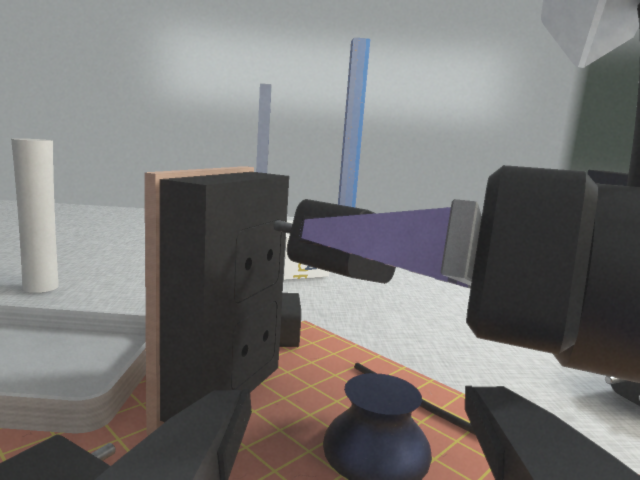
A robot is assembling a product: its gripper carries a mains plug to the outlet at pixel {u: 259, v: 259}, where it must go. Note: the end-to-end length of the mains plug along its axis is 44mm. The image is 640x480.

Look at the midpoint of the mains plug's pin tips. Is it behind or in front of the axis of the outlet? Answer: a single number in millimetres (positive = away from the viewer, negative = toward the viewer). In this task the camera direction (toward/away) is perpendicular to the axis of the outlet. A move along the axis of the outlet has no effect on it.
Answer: -4
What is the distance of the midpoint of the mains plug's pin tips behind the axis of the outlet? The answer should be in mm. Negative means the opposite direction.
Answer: -4
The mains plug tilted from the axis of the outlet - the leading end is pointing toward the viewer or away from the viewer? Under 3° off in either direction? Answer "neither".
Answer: away
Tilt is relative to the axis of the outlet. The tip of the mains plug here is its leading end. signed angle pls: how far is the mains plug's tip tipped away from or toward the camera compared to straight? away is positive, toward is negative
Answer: +14°
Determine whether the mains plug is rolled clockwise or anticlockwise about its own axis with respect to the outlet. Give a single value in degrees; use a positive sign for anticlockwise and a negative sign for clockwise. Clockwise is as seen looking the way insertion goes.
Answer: -17
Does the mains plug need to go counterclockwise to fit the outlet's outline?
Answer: Yes
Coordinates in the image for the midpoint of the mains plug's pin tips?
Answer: [290, 229]
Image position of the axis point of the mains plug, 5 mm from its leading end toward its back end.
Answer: [299, 231]
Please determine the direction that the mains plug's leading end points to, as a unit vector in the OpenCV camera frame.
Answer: [-0.79, -0.19, 0.58]
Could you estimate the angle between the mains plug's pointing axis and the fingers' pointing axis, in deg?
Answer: 14°
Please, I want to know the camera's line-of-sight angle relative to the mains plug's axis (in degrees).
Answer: 51°
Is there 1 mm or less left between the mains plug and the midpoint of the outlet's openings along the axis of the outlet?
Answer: no
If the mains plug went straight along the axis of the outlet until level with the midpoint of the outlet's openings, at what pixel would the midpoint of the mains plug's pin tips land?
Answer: [261, 224]
